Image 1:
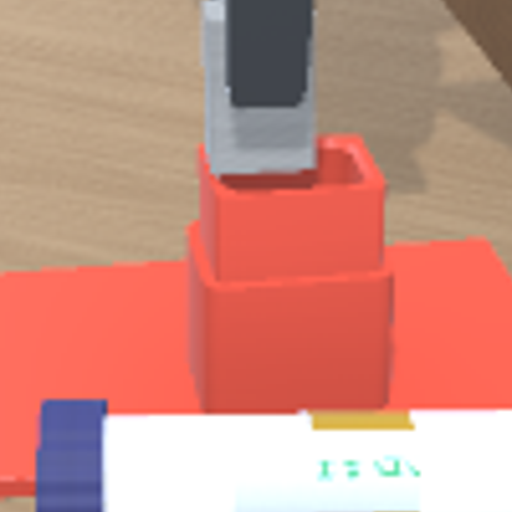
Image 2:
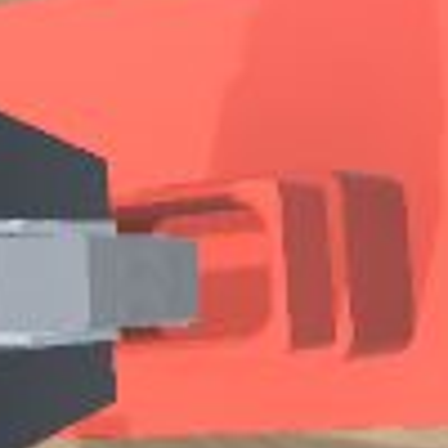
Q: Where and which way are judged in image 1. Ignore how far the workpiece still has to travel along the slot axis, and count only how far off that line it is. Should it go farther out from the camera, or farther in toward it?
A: Farther out from the camera, 1.3 mm.
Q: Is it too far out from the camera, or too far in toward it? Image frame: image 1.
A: Too far in toward the camera, 1.3 mm.
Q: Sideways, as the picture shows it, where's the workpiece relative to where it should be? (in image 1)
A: Too far left
